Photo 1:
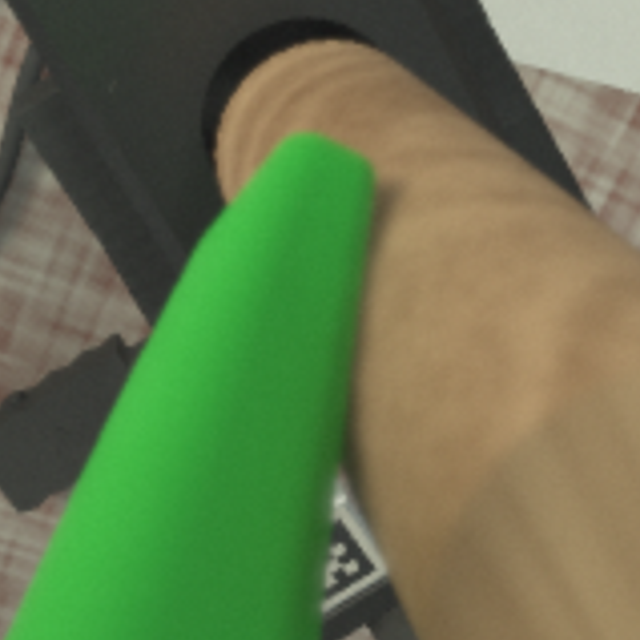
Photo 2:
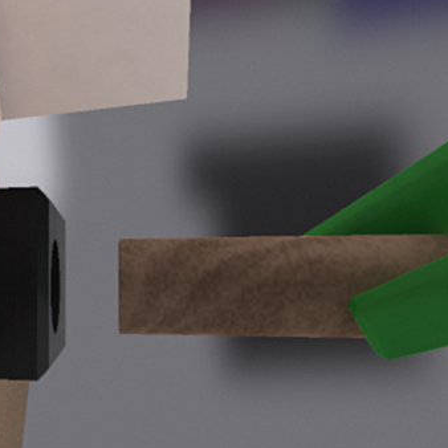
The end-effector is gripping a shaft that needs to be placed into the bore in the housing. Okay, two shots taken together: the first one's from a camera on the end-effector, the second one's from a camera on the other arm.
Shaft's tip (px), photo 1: [327, 151]
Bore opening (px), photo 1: [303, 118]
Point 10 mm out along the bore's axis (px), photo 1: [320, 140]
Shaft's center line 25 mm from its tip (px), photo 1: [386, 226]
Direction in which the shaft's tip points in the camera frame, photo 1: [-0.34, -0.41, 0.84]
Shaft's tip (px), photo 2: [119, 286]
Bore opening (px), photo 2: [55, 286]
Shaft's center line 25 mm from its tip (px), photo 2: [237, 286]
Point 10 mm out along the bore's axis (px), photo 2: [100, 286]
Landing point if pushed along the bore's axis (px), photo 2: [55, 286]
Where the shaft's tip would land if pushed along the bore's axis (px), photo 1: [302, 119]
